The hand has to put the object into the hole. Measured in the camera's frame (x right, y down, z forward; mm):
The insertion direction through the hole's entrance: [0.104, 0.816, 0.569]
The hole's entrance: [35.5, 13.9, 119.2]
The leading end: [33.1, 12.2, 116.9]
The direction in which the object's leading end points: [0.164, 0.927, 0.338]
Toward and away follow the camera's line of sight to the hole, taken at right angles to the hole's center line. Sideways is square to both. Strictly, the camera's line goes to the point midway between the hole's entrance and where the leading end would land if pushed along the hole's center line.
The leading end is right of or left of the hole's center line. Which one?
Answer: left

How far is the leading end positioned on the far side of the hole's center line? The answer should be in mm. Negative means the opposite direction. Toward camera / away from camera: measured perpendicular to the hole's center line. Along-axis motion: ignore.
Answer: -1.4

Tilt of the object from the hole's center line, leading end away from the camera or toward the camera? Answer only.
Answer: toward

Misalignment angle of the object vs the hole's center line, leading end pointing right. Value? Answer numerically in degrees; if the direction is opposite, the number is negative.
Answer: 8
